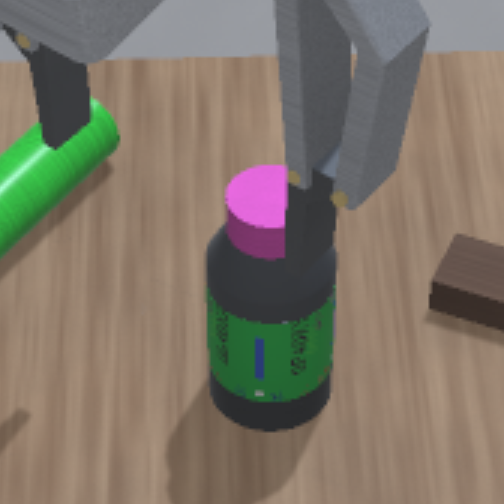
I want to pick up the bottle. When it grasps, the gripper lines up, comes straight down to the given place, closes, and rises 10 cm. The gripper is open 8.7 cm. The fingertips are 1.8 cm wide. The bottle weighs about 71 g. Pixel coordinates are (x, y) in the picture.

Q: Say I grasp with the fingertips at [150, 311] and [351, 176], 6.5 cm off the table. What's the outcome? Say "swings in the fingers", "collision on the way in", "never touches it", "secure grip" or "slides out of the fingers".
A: secure grip
